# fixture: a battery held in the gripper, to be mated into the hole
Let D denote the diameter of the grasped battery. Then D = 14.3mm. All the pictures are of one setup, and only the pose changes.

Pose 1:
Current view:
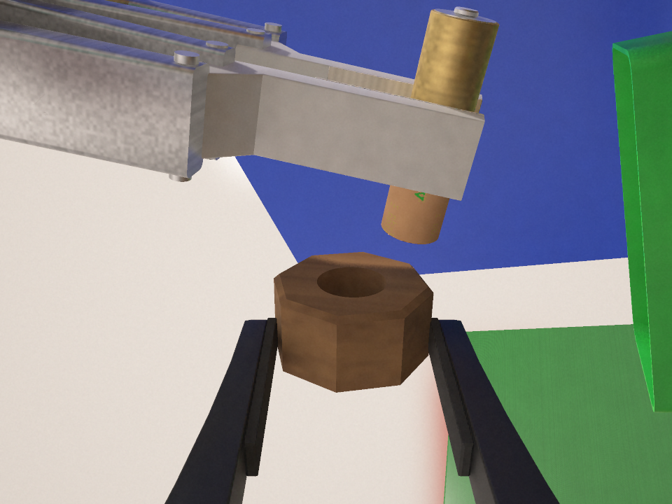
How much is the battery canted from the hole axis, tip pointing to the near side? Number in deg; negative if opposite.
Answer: -5
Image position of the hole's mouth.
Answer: (351, 281)
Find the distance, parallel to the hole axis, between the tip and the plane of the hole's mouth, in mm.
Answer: 11.8 mm

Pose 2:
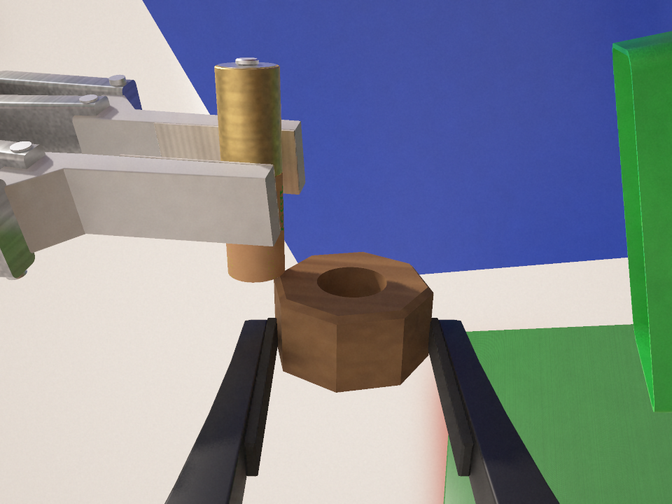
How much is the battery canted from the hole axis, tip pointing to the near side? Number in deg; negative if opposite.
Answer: 0
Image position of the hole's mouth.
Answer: (351, 281)
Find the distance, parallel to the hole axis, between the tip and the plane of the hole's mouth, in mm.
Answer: 0.3 mm

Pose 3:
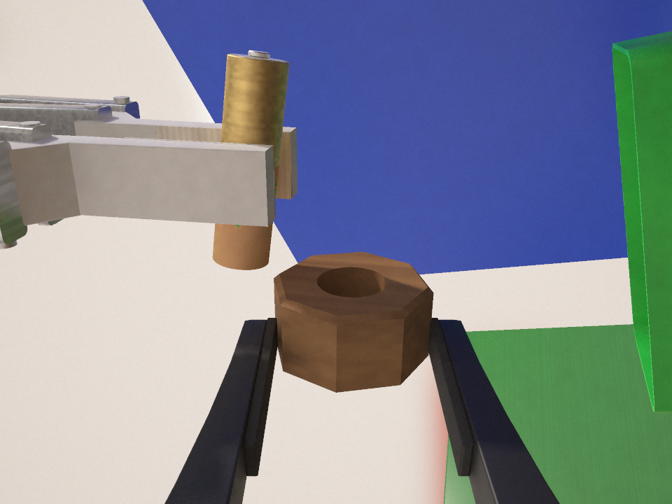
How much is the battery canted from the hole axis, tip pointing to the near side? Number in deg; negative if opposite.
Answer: 3
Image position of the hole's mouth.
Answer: (351, 281)
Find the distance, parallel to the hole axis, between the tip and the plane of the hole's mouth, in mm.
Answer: 1.9 mm

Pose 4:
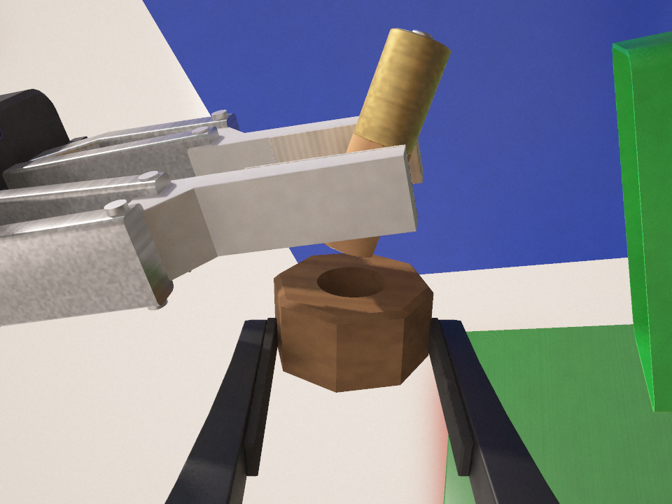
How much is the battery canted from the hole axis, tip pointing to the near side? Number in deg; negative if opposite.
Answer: 9
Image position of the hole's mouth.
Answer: (351, 281)
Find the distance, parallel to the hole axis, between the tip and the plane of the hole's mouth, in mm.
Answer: 9.2 mm

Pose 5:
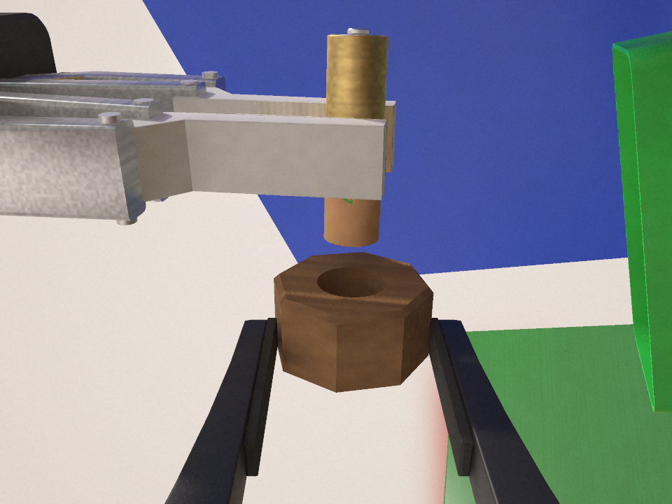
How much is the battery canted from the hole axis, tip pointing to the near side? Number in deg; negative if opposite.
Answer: 3
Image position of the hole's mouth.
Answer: (351, 281)
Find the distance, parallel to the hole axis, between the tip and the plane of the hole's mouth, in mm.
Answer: 6.4 mm

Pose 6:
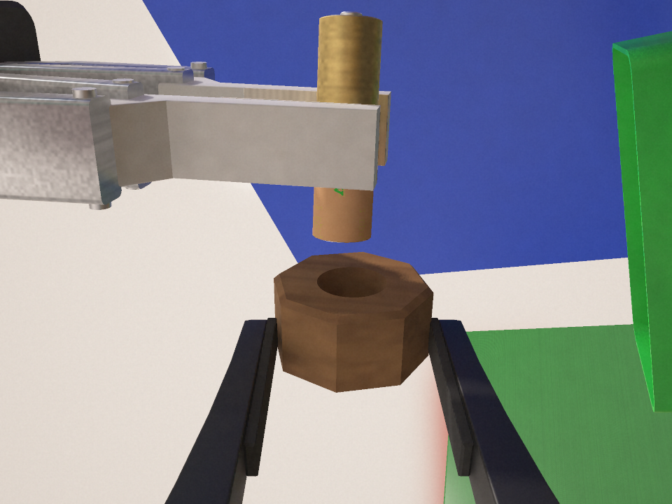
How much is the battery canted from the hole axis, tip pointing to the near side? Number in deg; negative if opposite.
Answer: 9
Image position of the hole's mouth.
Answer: (351, 281)
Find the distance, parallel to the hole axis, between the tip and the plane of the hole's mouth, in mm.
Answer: 10.4 mm

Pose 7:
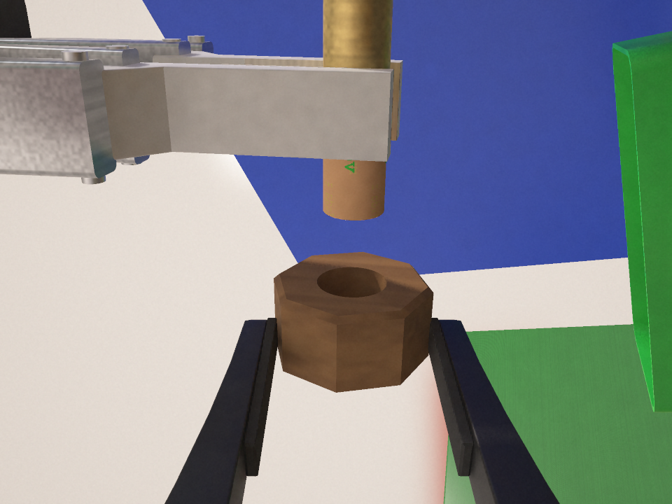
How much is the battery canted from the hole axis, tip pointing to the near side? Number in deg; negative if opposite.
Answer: 0
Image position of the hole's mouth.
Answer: (351, 281)
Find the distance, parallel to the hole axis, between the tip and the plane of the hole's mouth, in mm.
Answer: 18.2 mm

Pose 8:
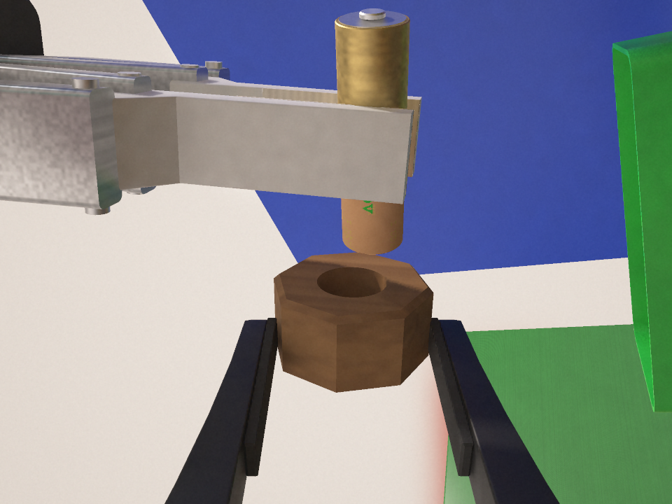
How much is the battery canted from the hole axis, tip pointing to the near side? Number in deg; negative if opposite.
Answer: -12
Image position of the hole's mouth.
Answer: (351, 281)
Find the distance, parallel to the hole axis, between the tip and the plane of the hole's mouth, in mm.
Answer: 11.6 mm
